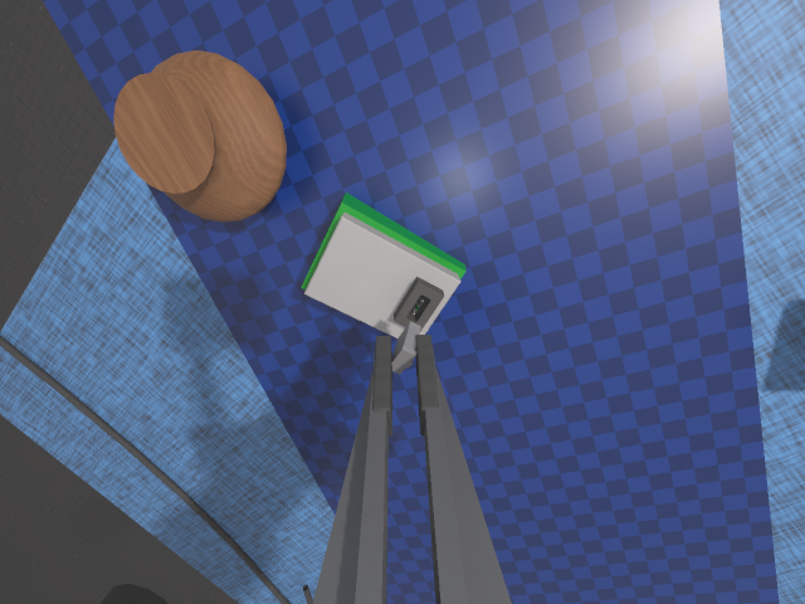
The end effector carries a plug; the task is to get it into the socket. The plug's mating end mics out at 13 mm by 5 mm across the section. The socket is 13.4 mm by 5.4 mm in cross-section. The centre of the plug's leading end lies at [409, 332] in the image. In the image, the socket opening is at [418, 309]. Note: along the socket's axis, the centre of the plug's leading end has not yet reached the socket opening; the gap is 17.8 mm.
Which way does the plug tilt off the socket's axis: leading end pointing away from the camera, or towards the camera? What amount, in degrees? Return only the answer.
Towards, 16°

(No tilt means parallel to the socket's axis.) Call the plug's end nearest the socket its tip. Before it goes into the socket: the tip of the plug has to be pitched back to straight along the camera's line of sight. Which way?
Away from the lens

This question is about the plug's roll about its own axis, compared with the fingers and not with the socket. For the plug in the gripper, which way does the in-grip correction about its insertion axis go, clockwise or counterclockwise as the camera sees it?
counterclockwise

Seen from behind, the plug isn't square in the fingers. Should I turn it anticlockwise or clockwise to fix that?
anticlockwise

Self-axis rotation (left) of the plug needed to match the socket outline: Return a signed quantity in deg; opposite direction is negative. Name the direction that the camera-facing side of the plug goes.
-4

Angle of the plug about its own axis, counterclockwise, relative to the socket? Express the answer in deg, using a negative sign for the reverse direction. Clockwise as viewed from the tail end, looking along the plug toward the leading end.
+4

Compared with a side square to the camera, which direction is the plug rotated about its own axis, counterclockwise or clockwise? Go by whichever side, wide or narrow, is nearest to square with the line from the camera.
Clockwise

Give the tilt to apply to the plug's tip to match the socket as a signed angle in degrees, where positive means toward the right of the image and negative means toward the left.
-14°

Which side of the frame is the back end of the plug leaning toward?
Left
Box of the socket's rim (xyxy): [406, 294, 431, 323]
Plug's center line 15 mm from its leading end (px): [401, 361]
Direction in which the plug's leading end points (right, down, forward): [0.21, -0.66, 0.72]
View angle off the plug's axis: 49°
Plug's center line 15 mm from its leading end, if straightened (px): [410, 353]
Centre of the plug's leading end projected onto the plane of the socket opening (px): [408, 312]
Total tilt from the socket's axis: 22°
